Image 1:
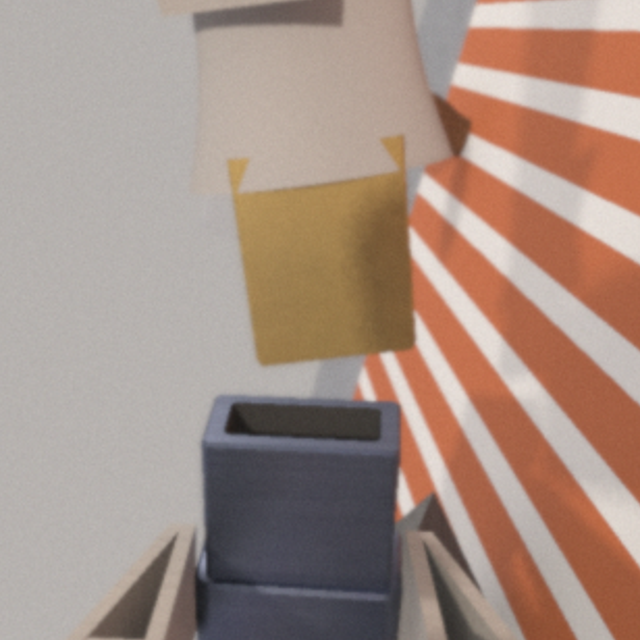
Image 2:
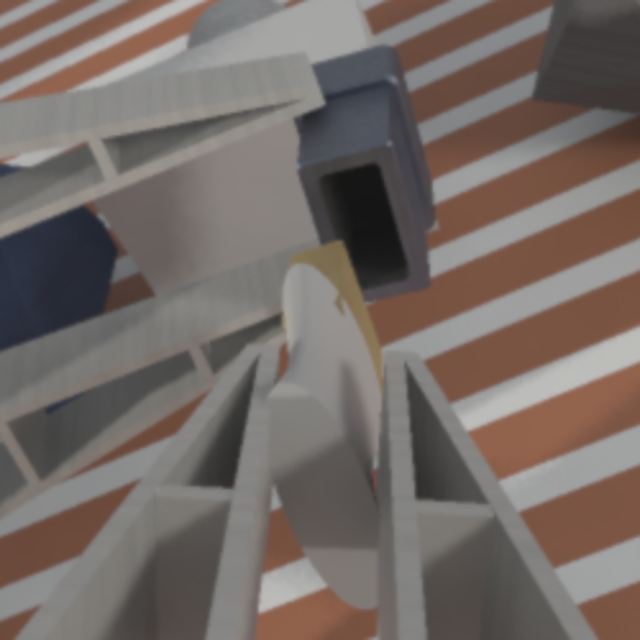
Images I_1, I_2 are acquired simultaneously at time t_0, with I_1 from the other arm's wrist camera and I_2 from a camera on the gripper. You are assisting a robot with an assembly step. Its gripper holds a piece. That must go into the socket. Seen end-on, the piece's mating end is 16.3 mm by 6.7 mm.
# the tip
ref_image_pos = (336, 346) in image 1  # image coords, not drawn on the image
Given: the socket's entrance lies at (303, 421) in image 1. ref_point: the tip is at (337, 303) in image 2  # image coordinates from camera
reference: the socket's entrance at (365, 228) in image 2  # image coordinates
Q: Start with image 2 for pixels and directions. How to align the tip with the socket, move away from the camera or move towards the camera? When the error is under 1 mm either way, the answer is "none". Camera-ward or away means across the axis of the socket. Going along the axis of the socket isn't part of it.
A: Towards

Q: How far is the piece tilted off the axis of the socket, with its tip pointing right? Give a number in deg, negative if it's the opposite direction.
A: 0.2

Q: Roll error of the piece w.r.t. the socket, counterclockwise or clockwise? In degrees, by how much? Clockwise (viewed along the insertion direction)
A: 3.3° counterclockwise

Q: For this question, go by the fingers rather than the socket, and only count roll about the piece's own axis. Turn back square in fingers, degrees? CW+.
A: +21.6°

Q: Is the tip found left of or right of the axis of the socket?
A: Left

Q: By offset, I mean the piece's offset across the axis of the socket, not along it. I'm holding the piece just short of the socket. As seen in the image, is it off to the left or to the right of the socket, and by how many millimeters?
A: To the left, 3.4 mm

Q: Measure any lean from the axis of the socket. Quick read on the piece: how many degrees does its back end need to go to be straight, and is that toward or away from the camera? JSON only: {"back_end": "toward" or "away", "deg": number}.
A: {"back_end": "away", "deg": 8.3}

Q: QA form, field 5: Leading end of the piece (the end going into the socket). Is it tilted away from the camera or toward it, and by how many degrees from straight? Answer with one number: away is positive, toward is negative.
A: 8.3°
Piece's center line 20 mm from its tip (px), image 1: (315, 147)
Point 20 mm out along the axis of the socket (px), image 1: (307, 249)
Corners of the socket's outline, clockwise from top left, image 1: (231, 401), (381, 408), (381, 442), (222, 434)
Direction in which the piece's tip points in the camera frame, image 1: [0.15, 0.84, 0.52]
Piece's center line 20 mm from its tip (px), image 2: (333, 373)
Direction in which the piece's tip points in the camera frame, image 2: [0.07, -0.43, 0.90]
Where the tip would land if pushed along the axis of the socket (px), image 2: (338, 259)
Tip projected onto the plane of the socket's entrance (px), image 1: (331, 441)

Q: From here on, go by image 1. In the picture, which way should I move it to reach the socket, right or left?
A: left
